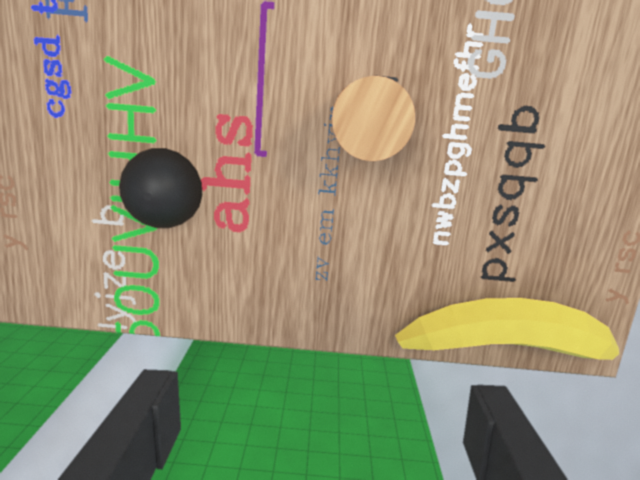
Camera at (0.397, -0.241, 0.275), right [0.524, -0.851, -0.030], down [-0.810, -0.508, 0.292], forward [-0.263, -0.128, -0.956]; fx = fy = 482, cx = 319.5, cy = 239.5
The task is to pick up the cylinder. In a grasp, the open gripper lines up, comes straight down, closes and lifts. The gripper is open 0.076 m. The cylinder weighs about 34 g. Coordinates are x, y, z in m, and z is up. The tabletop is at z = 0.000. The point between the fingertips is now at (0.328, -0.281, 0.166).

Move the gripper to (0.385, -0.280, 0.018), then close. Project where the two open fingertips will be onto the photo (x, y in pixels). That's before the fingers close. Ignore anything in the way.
(313, 150) and (458, 155)

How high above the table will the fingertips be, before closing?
0.018 m

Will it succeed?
No

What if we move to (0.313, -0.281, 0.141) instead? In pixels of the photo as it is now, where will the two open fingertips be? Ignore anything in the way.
(182, 387) and (418, 398)

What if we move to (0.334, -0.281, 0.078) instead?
(247, 268) and (421, 275)
